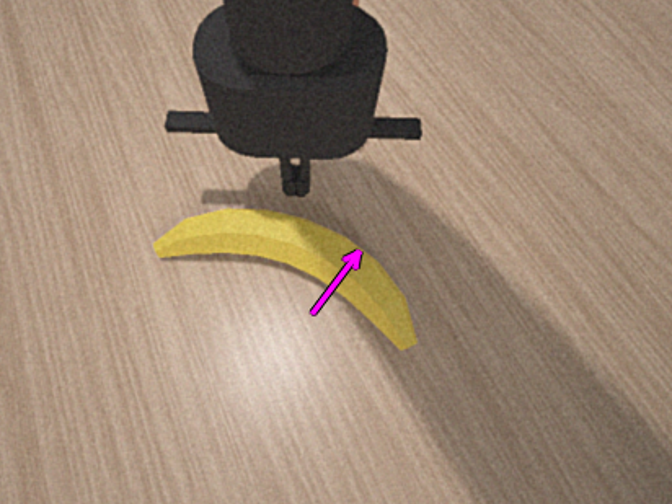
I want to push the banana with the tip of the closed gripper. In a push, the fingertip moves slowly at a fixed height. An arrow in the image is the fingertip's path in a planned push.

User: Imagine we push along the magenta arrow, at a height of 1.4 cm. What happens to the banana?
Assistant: It slides, and turns counterclockwise by about 25° (seen from above).
